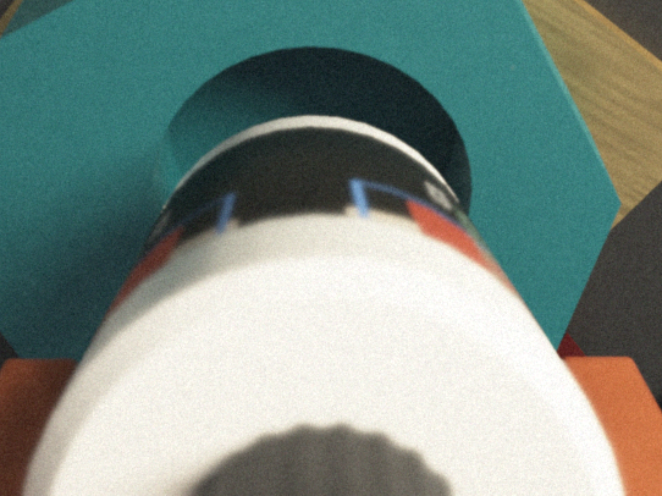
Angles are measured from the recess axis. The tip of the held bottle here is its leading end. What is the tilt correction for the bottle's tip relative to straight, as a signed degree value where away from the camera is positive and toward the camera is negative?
-19°
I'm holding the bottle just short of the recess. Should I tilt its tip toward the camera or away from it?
Toward the camera.
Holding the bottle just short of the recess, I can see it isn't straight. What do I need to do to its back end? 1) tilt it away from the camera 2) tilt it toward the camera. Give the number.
1
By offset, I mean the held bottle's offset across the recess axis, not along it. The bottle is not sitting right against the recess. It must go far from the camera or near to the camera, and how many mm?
Near to the camera, by 2 mm.
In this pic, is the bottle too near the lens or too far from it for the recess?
Too far
